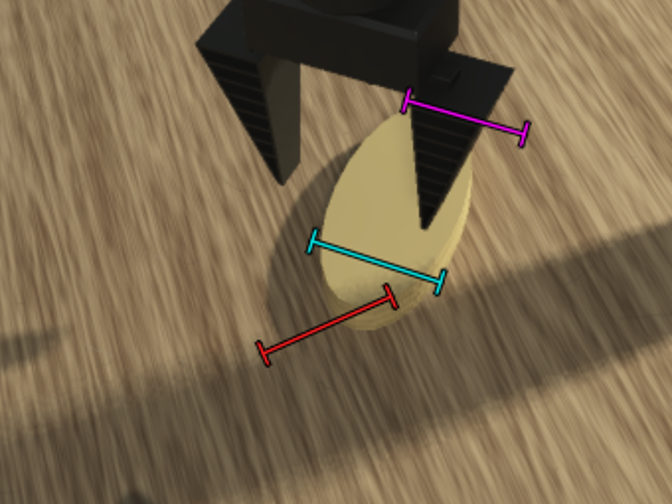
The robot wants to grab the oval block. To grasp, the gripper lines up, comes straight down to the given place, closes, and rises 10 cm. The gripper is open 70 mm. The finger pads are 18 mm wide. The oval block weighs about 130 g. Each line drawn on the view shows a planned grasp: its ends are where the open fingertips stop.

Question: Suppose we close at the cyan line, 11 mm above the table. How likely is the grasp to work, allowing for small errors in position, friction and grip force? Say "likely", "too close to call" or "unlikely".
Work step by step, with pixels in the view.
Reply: Open fingertips: (312, 241) and (440, 282)
Way in: clear.
The fingers overlap it by 7 mm from their tips.
Width at the pads: 61 mm
Once gripped, the pads press on it about 10° from head-on.
Weight: about 130 g
Center of mass: (398, 210), 38 mm horizontally from the middle of where it's gripped
The pads can hold that.
Answer: likely
